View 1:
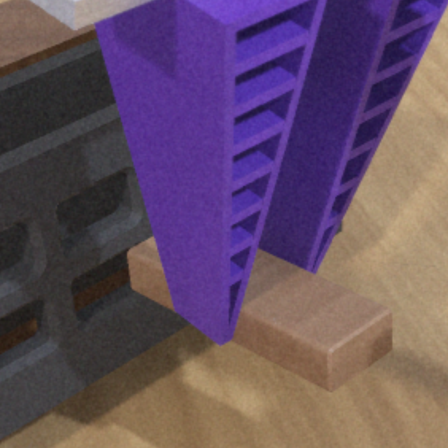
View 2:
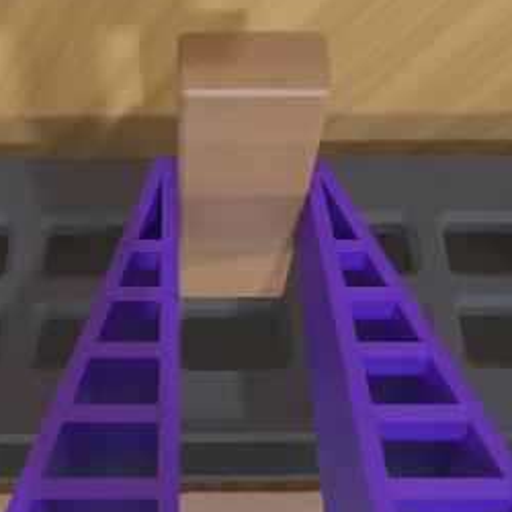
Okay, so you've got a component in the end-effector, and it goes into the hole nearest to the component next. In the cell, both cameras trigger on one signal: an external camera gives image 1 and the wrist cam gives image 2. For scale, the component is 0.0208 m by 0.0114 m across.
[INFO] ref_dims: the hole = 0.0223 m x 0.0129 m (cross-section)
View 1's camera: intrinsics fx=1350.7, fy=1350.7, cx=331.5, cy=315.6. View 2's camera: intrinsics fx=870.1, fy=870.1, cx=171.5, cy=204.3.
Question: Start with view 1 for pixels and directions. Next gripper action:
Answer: Move the component 0.0028 m up in the image and 0.0045 m toward the camera. Then push it straight in.
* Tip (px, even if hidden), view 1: (160, 252)
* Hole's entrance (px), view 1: (100, 212)
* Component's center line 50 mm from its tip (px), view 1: (316, 328)
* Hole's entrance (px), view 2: (231, 332)
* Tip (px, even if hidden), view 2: (228, 272)
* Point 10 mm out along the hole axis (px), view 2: (234, 314)
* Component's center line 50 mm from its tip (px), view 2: (247, 119)
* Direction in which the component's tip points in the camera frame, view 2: [0.00, 0.52, 0.85]
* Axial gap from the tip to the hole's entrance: 0.0193 m
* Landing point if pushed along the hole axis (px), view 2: (223, 310)
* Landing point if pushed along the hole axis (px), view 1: (107, 228)
